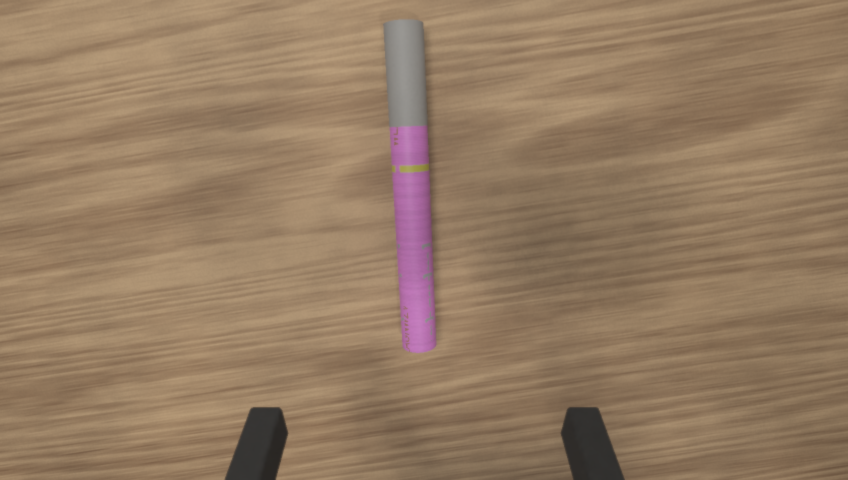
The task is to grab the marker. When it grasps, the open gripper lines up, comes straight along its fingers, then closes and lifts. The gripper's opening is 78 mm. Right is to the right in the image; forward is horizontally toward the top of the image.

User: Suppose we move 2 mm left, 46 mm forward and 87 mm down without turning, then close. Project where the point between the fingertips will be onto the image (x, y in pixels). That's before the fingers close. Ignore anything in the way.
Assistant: (419, 206)

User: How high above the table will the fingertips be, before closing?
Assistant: 8 mm

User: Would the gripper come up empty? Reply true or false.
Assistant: false

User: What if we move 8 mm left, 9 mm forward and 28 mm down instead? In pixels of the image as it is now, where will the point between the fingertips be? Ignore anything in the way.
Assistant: (400, 345)

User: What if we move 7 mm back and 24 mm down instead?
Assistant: (424, 396)
